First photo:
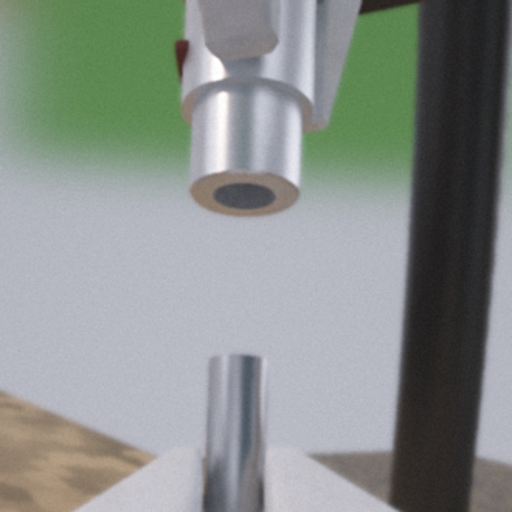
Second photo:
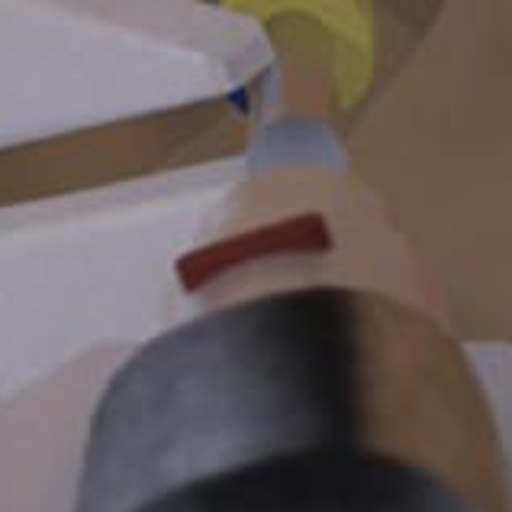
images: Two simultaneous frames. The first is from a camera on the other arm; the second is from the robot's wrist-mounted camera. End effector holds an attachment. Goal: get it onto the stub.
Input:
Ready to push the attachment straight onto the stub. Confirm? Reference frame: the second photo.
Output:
Yes. It's lined up and straight, so guide it straight on.
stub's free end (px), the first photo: [238, 361]
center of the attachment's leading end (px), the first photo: [244, 196]
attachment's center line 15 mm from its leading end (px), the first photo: [248, 74]
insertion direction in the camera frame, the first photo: [-0.04, 0.99, -0.14]
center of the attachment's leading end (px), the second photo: [299, 269]
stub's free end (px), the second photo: [296, 164]
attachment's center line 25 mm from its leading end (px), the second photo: [306, 473]
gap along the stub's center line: 19.2 mm
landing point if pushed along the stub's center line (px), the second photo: [296, 164]
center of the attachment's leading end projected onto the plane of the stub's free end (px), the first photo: [238, 361]
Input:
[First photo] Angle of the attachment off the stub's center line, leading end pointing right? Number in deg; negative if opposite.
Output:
0
